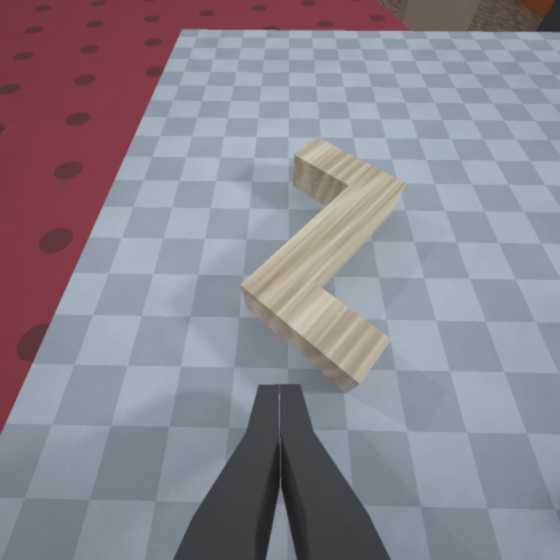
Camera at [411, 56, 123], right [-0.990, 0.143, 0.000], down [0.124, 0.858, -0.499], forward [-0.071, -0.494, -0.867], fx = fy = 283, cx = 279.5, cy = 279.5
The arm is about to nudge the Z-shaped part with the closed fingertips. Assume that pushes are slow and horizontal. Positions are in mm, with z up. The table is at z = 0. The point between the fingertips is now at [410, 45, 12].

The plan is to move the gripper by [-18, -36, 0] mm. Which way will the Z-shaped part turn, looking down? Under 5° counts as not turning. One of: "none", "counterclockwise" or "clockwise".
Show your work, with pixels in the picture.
The push goes from [279, 407] to [309, 308].
In the picture, it goes mostly up.
The center of mass is at [329, 242].
The push's line passes through the center of mass.
Pushing up, through the center of mass, slides it with almost no turn.
Answer: none

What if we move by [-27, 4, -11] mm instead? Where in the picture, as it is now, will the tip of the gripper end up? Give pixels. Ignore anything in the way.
[349, 411]

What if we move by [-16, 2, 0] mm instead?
[323, 406]
